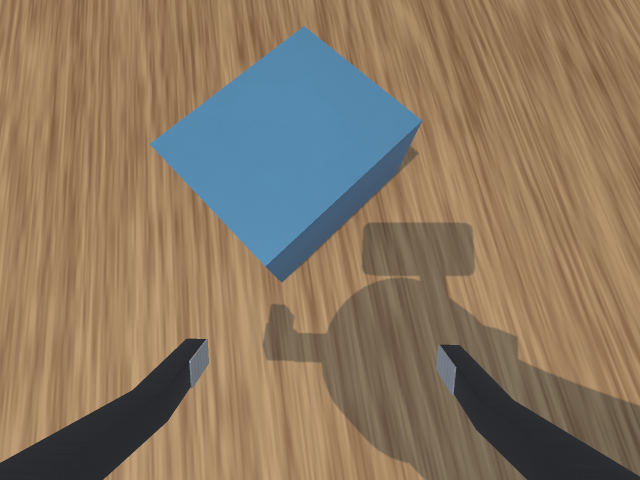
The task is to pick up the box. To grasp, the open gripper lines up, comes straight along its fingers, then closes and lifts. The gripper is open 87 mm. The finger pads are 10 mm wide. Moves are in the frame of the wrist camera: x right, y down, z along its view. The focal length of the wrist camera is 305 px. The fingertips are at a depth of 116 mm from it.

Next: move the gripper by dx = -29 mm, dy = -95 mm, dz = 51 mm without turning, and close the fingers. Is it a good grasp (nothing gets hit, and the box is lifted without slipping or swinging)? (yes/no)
no

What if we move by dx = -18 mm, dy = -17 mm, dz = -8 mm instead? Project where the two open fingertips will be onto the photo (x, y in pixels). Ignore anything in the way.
(149, 311) and (393, 317)
